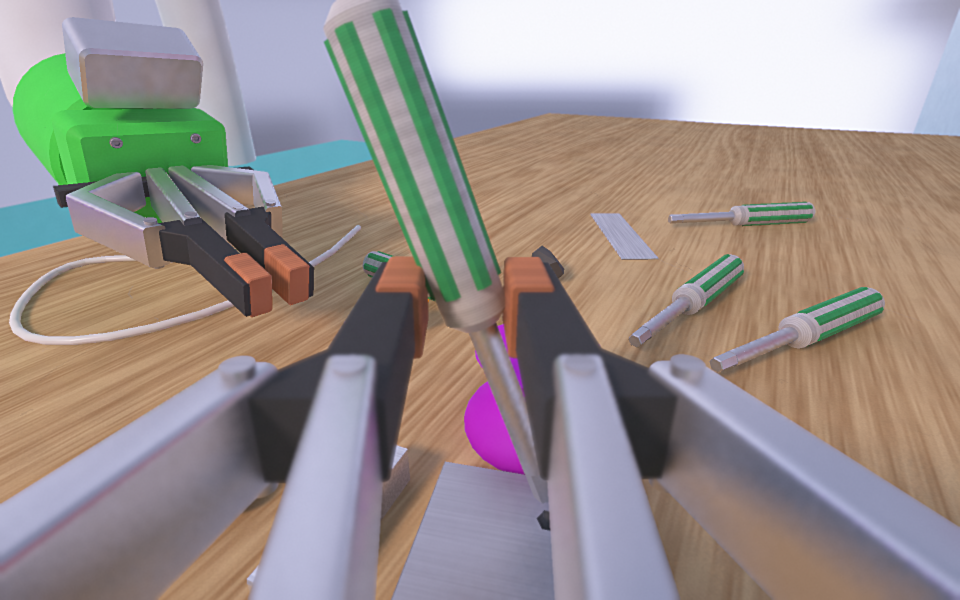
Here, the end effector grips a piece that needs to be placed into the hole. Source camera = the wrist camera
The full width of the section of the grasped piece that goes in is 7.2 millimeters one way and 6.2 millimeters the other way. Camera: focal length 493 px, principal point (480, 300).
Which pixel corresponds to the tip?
(547, 494)
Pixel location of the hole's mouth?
(549, 520)
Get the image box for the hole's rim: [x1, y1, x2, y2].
[537, 510, 562, 531]
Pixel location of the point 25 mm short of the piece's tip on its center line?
(518, 421)
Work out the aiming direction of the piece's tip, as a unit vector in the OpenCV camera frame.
[0.34, 0.89, 0.31]
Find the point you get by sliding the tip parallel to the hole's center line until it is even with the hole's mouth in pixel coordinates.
(544, 525)
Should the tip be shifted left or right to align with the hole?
Right
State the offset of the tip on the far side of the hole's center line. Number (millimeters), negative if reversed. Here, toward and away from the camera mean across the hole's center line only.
-1.8
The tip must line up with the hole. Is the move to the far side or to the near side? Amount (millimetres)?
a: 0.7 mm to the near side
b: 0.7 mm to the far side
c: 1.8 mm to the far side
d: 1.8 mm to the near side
c
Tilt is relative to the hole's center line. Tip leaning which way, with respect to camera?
Toward the camera.
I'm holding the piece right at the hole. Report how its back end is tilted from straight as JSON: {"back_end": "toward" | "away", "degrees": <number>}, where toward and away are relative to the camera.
{"back_end": "away", "degrees": 3.4}
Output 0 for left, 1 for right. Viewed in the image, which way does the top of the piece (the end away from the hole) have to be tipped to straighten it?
1
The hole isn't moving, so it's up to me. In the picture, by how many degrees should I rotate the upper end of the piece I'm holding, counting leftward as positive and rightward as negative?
-20.6°
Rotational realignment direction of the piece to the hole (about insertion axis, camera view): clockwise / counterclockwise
clockwise
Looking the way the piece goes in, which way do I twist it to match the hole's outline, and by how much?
Clockwise, 14.2°
